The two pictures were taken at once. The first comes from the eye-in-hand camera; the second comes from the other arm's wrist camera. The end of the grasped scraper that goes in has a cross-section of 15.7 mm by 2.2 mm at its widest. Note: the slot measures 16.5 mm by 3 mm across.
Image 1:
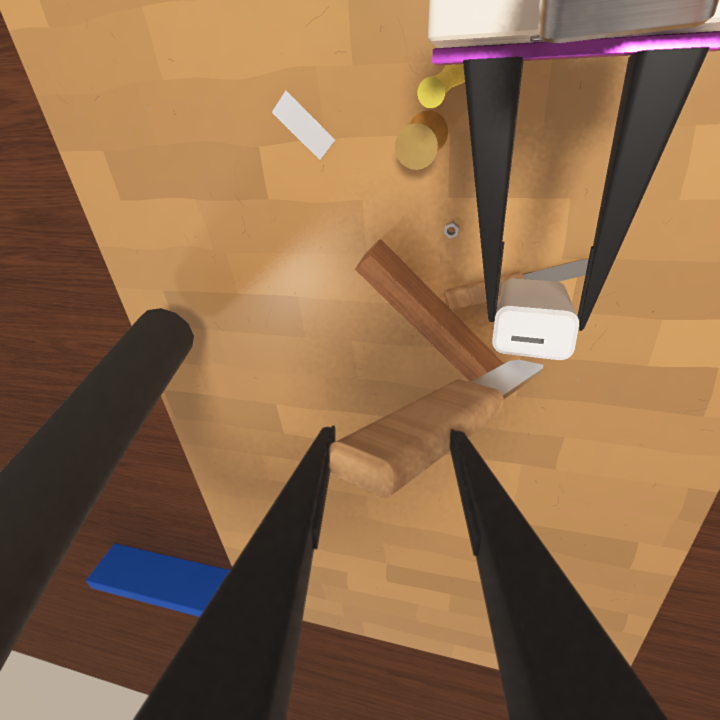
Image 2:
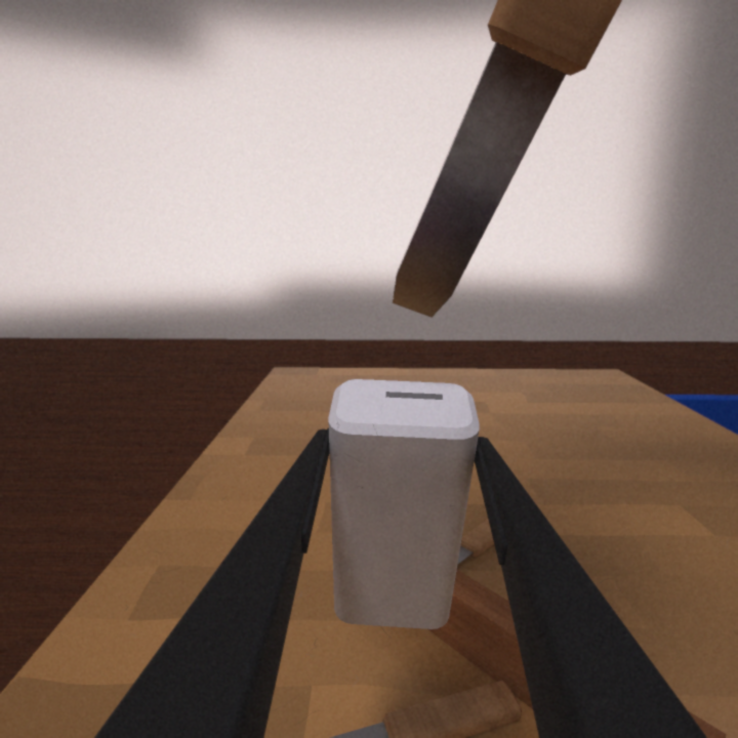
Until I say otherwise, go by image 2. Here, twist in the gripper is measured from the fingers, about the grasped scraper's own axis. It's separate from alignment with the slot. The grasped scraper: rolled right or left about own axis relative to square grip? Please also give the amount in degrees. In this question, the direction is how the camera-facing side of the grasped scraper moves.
left, 3°
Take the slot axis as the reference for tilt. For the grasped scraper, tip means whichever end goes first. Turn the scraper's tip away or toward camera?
toward
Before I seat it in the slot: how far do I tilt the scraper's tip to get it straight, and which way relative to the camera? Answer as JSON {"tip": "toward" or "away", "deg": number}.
{"tip": "toward", "deg": 3}
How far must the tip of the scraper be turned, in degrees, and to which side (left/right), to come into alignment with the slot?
20 degrees, right
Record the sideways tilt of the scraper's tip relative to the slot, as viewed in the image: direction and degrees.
Left, 20°
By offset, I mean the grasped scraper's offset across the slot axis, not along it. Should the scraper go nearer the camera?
Yes
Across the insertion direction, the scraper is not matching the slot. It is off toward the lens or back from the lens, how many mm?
Back from the lens, 3.9 mm.
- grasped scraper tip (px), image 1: (530,363)
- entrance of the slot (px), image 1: (527,339)
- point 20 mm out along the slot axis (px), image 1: (527,351)
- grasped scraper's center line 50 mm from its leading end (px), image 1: (489,388)
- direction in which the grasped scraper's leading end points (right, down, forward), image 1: [0.60, -0.20, 0.77]
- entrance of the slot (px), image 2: (414,395)
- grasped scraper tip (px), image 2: (412,309)
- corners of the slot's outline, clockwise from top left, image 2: (385,391), (442,394), (443,399), (385,397)
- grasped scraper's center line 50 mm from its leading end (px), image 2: (503,117)
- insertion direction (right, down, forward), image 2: [-0.02, 0.86, 0.50]
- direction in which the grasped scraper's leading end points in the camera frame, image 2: [-0.34, 0.76, 0.55]
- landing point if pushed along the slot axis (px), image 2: (407,388)
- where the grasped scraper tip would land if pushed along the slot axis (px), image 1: (530,347)
